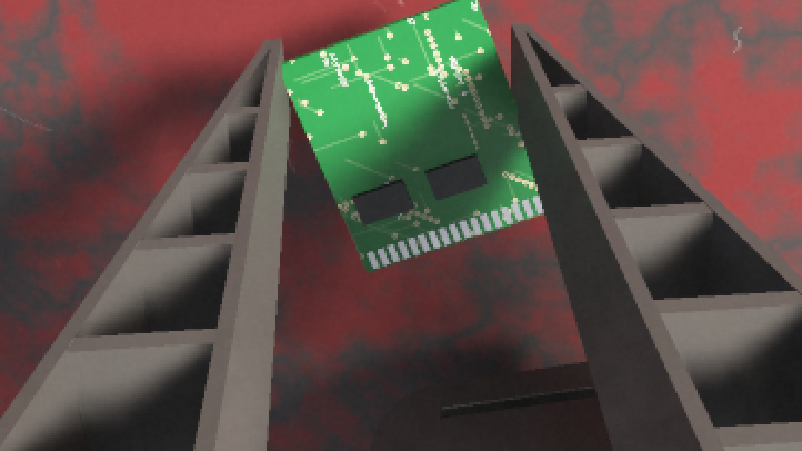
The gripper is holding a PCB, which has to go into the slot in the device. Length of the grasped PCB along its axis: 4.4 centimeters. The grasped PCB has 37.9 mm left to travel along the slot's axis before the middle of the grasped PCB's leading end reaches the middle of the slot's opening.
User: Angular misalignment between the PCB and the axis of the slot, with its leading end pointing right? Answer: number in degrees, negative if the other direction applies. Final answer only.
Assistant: 0.1

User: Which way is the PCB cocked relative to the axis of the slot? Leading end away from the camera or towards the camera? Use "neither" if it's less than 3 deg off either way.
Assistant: neither

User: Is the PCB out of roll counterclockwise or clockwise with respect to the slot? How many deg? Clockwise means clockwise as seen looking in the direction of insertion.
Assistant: 11.7 deg counterclockwise

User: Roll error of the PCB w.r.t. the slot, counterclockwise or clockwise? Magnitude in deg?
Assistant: 11.7 deg counterclockwise

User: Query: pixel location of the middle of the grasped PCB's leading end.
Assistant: (460, 239)

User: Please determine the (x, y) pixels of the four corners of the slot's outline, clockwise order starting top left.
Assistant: (442, 408), (628, 381), (629, 391), (441, 417)

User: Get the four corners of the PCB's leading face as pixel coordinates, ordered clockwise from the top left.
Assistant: (367, 268), (554, 205), (556, 210), (367, 273)

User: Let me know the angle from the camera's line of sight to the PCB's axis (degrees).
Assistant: 57.1

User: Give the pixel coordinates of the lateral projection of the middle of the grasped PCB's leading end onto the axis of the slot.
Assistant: (466, 237)

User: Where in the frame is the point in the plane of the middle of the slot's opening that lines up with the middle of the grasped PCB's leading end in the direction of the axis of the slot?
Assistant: (526, 402)
